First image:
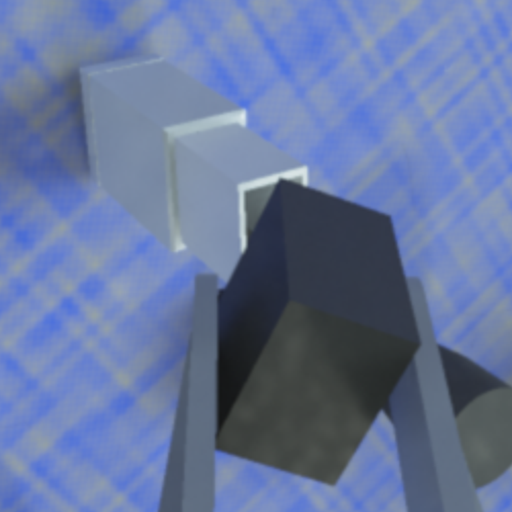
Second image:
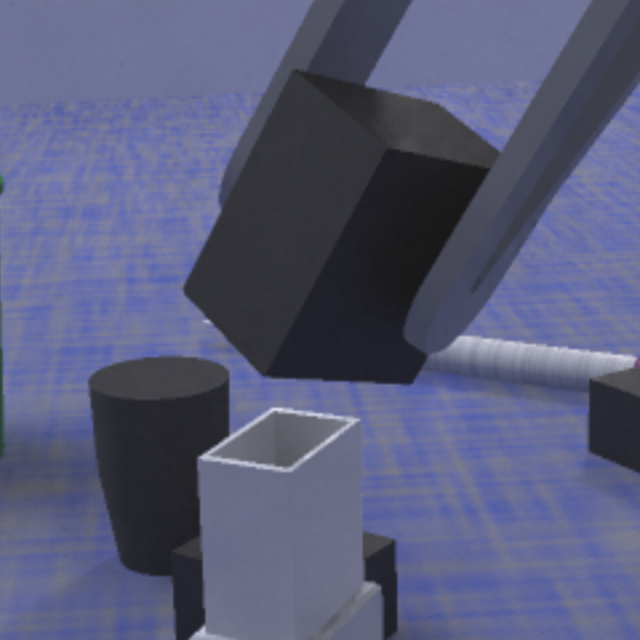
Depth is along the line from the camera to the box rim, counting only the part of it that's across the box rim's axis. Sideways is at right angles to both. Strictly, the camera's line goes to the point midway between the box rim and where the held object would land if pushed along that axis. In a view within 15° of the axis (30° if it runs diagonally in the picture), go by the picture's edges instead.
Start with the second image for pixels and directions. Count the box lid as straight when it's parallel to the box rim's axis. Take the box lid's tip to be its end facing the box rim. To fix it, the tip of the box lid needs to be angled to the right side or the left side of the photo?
It needs to be angled to the right side.
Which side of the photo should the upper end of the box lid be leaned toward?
The left.
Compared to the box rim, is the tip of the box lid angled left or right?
Left.
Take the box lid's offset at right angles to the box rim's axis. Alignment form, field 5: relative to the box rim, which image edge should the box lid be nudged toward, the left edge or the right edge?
Left edge
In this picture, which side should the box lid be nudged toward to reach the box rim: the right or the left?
It should be nudged toward the left.
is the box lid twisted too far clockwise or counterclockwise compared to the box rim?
clockwise
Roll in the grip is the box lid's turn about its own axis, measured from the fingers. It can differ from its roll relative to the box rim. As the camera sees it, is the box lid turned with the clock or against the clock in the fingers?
with
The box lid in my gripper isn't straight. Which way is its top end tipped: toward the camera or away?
Toward the camera.
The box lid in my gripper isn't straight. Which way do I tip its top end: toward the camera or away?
Away from the camera.
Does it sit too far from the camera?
No.
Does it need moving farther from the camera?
Yes.
